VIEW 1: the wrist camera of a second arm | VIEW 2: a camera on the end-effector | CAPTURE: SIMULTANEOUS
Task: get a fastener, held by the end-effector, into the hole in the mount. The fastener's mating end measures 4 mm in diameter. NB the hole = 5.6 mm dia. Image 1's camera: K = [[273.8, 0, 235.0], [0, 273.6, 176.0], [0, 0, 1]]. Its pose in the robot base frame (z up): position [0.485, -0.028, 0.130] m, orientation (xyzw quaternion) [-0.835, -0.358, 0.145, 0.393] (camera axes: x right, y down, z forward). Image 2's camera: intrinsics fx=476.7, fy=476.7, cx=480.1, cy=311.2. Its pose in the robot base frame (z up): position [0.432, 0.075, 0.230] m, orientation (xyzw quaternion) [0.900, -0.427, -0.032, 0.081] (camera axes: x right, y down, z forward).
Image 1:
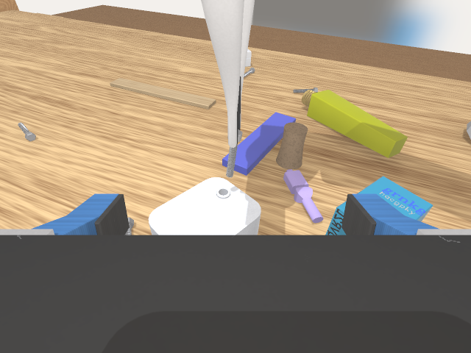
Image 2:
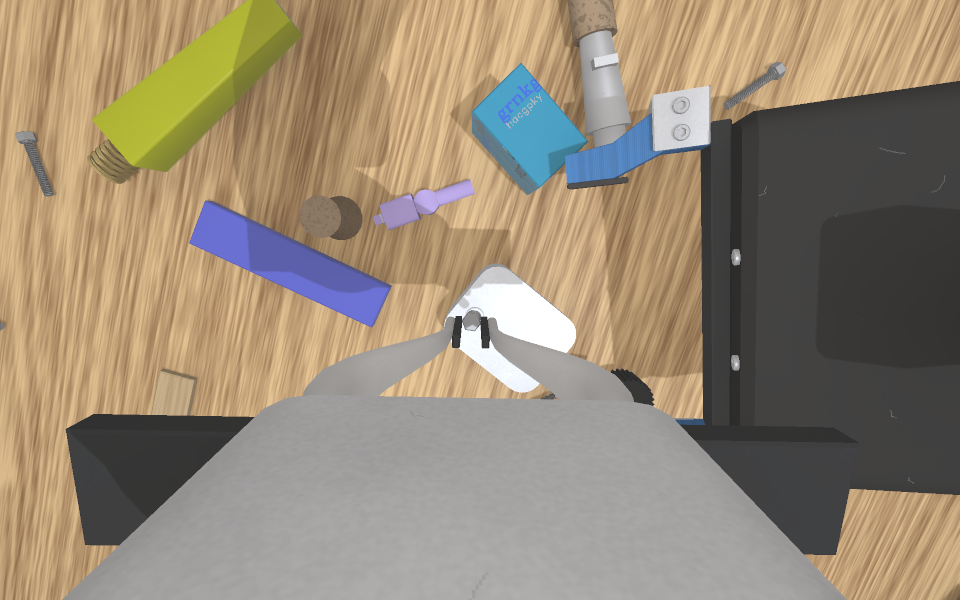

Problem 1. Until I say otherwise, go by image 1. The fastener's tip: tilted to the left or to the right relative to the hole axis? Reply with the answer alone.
Left
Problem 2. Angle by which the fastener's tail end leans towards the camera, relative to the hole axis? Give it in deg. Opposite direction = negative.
0
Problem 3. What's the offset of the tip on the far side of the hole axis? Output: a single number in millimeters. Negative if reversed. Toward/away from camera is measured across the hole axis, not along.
+0.7
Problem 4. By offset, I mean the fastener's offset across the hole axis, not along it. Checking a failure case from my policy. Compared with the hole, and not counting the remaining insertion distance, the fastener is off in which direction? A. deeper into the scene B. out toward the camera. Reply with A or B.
A
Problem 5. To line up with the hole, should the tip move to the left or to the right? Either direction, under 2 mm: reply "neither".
Left
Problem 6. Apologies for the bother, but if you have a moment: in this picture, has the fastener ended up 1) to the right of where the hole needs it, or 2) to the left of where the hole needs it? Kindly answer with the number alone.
1
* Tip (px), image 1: [229, 175]
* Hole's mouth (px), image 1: [223, 192]
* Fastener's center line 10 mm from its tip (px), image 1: [231, 161]
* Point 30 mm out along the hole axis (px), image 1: [223, 149]
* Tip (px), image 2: [472, 314]
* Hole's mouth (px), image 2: [475, 316]
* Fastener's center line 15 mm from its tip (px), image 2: [471, 318]
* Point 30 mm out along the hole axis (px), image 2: [474, 331]
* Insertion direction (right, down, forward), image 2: [-0.01, -0.17, 0.98]
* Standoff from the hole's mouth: 12.0 mm
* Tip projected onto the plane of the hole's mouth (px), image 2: [472, 309]
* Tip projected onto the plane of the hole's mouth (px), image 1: [229, 191]
